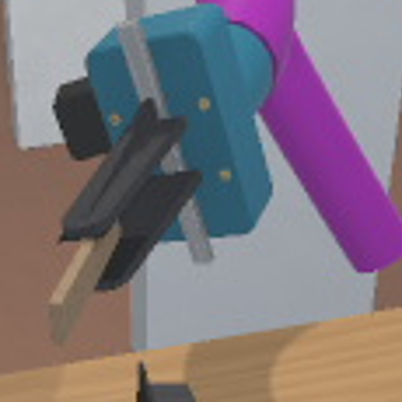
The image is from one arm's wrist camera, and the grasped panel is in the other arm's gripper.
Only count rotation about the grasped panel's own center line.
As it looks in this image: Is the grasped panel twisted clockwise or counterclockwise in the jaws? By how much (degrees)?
clockwise, 17°
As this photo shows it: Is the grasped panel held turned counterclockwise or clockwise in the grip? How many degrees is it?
clockwise, 17°
